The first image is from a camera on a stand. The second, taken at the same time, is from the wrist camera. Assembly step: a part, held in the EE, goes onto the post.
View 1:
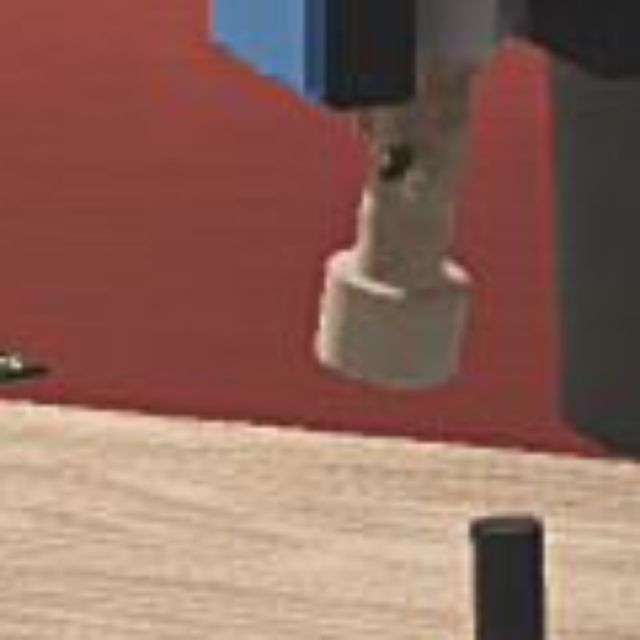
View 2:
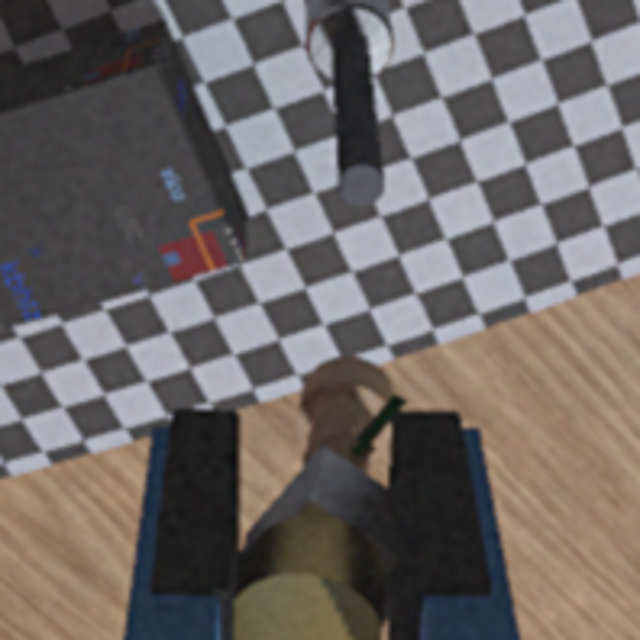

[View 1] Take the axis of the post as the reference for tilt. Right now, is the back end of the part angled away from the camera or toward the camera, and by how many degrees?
Toward the camera, 7 degrees
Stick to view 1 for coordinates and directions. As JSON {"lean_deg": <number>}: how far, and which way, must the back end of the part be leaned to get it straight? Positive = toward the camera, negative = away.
{"lean_deg": -7}
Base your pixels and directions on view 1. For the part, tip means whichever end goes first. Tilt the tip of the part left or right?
Right
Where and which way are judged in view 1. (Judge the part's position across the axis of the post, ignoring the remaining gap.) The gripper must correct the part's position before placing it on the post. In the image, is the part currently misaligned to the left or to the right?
To the left
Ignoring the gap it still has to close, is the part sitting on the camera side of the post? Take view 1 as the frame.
No
